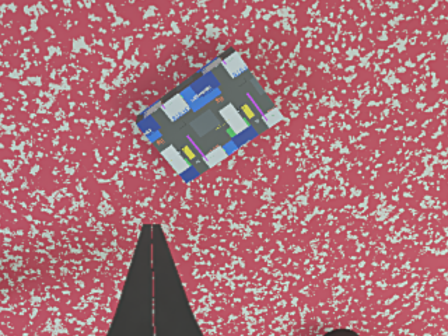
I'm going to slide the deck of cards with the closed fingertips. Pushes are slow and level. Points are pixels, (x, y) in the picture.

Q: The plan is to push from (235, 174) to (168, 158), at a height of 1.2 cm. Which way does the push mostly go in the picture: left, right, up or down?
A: left

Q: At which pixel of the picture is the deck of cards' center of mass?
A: (208, 116)

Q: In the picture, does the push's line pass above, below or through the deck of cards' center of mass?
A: Below it

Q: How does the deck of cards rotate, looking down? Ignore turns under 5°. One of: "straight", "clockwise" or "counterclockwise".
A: clockwise
